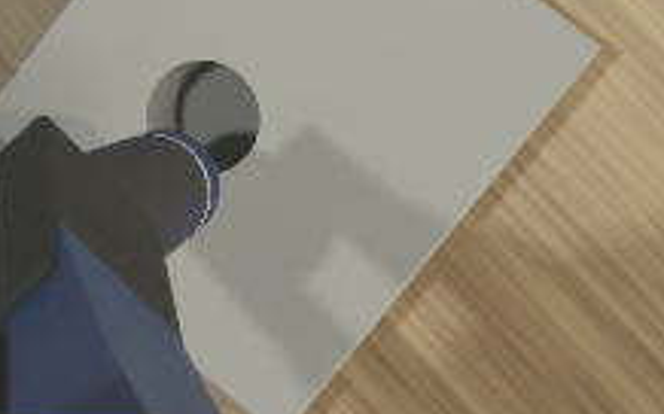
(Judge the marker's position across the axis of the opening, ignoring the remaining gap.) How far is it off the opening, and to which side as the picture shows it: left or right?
1 mm to the left
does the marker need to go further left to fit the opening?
no
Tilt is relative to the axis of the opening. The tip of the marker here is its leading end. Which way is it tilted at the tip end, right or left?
left
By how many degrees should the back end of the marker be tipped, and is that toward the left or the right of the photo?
3°, toward the left.
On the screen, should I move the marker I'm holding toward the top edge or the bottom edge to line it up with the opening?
top
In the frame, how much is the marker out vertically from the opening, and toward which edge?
9 mm, toward the bottom edge
